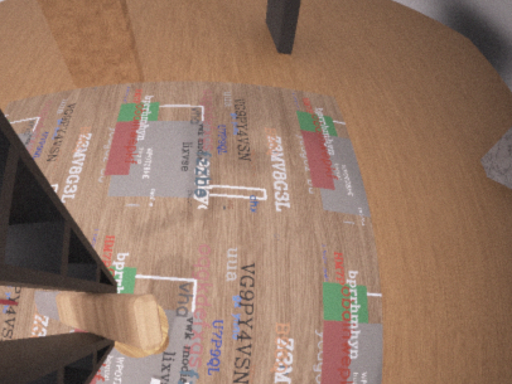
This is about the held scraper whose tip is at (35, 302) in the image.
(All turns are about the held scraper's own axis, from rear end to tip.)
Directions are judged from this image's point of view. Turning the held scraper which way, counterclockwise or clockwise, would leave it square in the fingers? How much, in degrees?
clockwise, 15 degrees
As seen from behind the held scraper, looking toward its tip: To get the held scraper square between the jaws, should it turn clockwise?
yes
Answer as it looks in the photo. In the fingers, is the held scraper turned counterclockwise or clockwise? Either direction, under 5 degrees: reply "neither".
counterclockwise
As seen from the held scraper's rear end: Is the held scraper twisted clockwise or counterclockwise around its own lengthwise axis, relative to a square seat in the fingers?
counterclockwise
